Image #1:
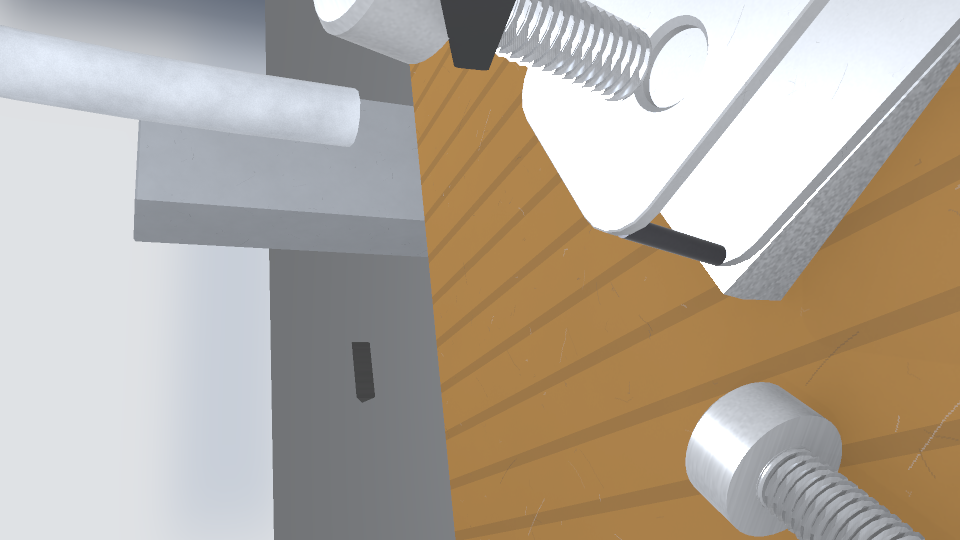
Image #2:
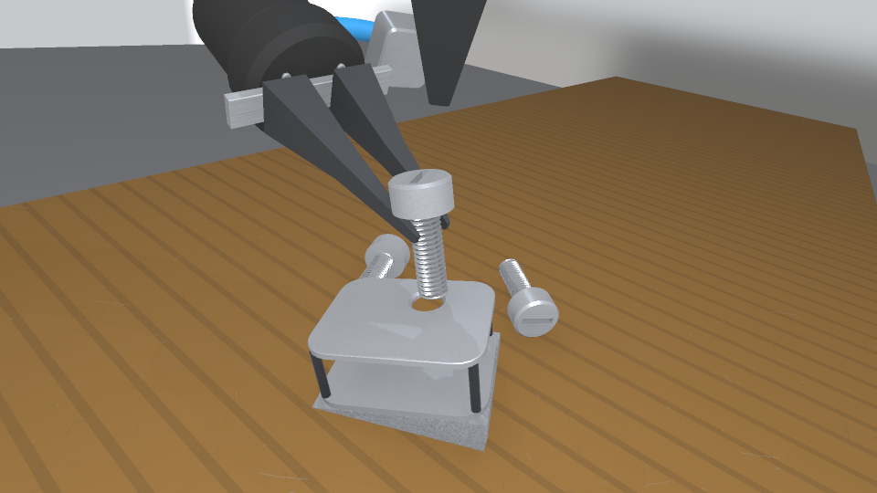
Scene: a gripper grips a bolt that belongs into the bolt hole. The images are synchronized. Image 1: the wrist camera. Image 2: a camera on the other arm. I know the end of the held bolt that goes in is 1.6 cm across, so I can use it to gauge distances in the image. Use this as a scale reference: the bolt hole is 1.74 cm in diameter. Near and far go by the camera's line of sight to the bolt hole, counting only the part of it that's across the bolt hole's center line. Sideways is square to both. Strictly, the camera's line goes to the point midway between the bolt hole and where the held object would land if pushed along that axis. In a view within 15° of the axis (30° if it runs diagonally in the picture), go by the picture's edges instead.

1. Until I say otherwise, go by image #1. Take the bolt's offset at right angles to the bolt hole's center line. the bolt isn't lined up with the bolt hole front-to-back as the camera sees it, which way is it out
back, away from the camera
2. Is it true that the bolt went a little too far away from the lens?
Yes
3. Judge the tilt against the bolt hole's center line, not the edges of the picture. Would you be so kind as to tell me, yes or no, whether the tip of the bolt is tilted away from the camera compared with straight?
Yes
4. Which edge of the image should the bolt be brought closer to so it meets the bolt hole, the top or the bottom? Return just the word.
top
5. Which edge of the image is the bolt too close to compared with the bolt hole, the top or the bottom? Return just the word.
bottom
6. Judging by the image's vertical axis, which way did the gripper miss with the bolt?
Down
